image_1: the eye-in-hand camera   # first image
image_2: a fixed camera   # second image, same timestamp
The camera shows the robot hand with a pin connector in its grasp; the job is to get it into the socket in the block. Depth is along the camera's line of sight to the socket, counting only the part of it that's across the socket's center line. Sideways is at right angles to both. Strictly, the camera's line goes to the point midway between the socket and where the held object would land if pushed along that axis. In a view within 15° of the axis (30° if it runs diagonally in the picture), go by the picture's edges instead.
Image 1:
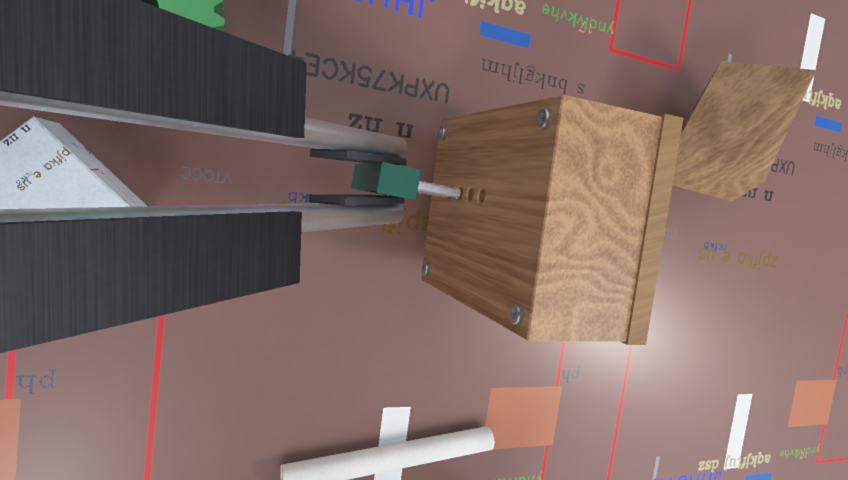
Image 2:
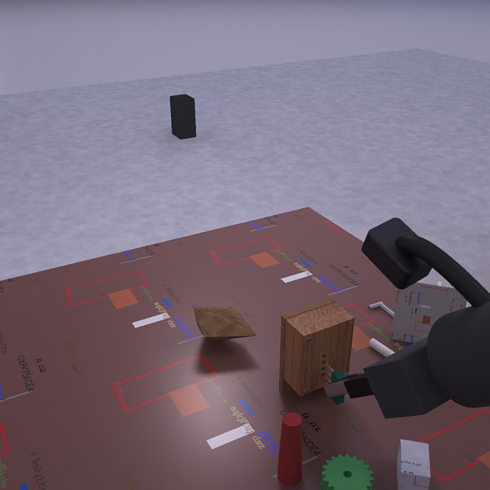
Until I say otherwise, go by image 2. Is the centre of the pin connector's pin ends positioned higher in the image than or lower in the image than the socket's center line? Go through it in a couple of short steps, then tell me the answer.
Leading end at (326, 374), socket at (323, 366)
Gap along the axis ≈ 4.5 mm
Pushed straight in, it lands at (323, 371)
Its miss has a component of 3.9 px down in the image
Scale that way ≈ 0.99 px/mm
Offset = 3.9 / 0.99 = 3.9 mm
Answer: lower
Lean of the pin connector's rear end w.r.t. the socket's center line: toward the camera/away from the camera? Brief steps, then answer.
Leading end at (326, 374)
10 mm back along its center line: (331, 380)
If it were straight, that would be at (331, 379)
The difference has a component of 0.2 px toward the camera
At about 0.6 px/mm, that's 0.2 / 0.6 = 0.3 mm
Its rear end leans asin(0.3 / 10) = 2° that way, so its leading end points away from the camera
Answer: toward
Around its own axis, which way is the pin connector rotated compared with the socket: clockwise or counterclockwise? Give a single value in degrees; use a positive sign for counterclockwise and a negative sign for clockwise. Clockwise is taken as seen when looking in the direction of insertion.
1
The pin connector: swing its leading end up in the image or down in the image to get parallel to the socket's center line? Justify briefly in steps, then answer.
Leading end at (326, 374)
10 mm back along its center line: (331, 380)
If it were straight, that would be at (331, 379)
The difference has a component of 0.5 px down in the image
At about 1.0 px/mm, that's 0.5 / 1.0 = 0.5 mm
Its rear end leans asin(0.5 / 10) = 3° that way, so its leading end points up in the image
Answer: down
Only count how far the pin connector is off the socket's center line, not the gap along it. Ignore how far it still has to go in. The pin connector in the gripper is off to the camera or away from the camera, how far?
Away from the camera, 5.8 mm.
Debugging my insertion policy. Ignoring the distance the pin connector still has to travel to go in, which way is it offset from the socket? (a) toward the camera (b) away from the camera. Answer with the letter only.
b
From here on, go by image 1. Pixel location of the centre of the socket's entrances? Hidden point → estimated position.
(464, 193)
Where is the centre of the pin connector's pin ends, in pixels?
(443, 192)
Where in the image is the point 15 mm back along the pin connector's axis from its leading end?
(401, 183)
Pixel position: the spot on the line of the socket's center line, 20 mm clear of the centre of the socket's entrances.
(407, 186)
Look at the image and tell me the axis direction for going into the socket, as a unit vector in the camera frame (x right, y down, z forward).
[0.92, 0.08, 0.39]
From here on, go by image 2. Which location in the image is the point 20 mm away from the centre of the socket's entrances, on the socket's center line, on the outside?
(335, 377)
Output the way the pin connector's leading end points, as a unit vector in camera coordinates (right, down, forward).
[-0.43, -0.43, 0.80]
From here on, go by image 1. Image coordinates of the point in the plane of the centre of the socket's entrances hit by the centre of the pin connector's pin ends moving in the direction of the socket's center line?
(455, 193)
